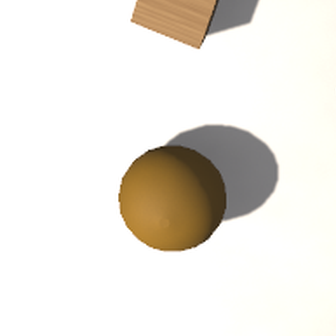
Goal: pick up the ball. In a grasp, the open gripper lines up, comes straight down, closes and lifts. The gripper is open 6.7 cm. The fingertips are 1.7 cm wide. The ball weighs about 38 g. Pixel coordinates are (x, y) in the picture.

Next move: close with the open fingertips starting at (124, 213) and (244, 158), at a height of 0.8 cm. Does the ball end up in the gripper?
Yes
